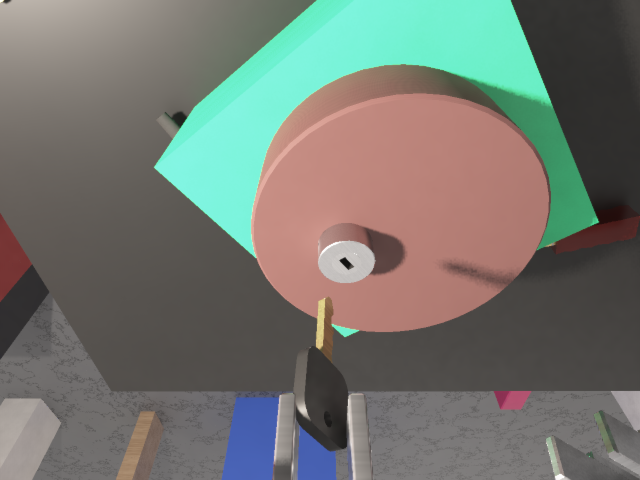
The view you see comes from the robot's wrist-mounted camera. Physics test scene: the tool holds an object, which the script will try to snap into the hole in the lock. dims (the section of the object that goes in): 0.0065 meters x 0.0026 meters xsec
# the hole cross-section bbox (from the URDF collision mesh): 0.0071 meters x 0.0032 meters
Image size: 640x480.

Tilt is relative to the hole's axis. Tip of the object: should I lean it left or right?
Left.
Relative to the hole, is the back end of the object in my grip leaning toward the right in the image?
No
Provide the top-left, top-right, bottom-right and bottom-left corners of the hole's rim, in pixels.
(338, 260), (345, 256), (354, 266), (348, 270)
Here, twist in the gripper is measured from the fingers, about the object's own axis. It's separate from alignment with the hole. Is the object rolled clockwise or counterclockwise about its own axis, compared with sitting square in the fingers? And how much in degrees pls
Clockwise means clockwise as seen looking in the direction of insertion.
Counterclockwise, 31 degrees
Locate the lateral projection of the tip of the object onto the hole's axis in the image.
(350, 318)
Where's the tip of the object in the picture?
(327, 299)
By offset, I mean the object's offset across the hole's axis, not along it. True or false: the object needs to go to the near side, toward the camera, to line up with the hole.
False
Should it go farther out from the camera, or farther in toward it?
Farther out from the camera, 10.7 mm.
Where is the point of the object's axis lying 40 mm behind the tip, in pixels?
(322, 405)
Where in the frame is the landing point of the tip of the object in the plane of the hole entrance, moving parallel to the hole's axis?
(326, 245)
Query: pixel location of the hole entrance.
(346, 263)
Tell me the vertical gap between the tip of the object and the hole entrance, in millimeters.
29.9 mm
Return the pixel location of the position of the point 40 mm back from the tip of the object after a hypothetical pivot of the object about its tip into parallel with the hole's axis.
(328, 408)
